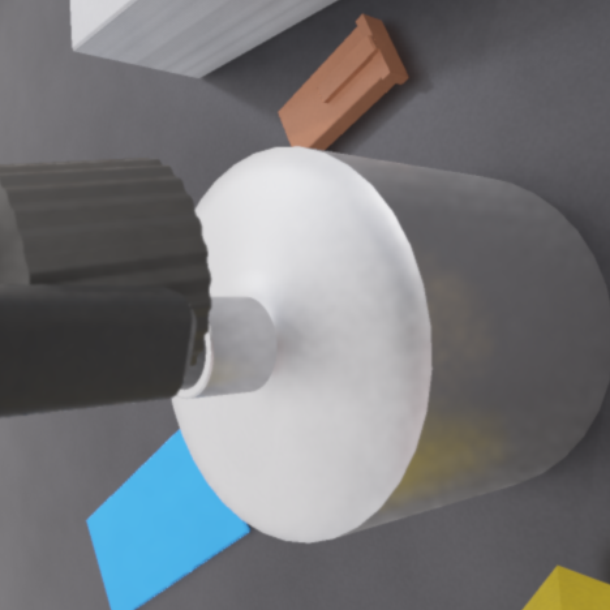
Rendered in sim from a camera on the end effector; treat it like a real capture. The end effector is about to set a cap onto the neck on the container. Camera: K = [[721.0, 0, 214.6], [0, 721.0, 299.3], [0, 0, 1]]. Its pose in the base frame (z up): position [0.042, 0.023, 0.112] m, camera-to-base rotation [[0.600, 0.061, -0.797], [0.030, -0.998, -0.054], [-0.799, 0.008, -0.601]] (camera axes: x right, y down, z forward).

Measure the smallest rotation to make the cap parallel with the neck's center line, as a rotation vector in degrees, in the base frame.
[-8, 6, 0]

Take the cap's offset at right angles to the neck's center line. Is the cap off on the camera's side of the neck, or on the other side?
the camera's side

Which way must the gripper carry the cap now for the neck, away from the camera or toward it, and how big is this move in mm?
Away from the camera, 19.9 mm.

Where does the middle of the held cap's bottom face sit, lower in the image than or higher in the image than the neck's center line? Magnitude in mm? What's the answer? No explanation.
higher, 8.7 mm

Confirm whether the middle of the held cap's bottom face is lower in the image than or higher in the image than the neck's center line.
higher

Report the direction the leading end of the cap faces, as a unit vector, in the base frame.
[0.11, 0.14, -0.98]

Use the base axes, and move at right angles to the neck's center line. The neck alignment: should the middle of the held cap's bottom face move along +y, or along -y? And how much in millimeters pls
-y, 10.5 mm

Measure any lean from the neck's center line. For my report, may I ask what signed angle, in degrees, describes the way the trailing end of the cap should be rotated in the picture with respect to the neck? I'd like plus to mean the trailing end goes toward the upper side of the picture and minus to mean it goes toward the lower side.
+7°

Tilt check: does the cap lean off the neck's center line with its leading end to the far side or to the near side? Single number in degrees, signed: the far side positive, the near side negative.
-7

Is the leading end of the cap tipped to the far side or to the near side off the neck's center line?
near side

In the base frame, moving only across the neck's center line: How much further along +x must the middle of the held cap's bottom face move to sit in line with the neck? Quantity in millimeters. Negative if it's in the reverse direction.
-19.0
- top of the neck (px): (181, 347)
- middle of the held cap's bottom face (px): (155, 269)
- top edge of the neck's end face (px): (180, 296)
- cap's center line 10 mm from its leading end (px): (54, 282)
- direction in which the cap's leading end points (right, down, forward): [0.86, -0.14, 0.50]
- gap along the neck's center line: 16.3 mm
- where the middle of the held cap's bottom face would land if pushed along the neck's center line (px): (282, 271)
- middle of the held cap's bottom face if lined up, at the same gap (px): (66, 354)
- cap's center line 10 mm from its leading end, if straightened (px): (58, 267)
